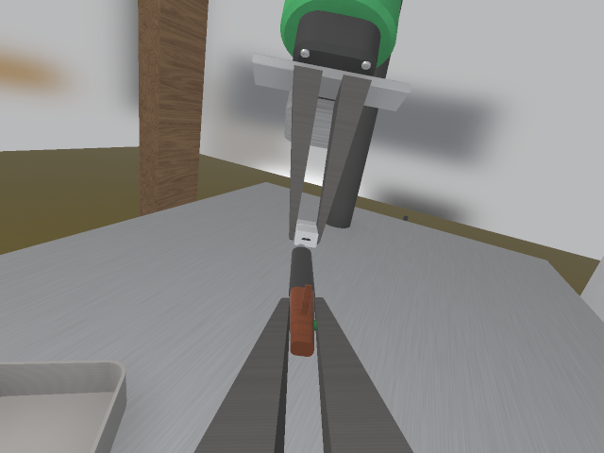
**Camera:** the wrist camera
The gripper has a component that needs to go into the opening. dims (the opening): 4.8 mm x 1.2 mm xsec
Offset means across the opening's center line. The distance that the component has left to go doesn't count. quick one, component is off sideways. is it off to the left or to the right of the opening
to the left
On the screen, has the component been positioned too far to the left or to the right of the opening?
It has been positioned too far to the left.
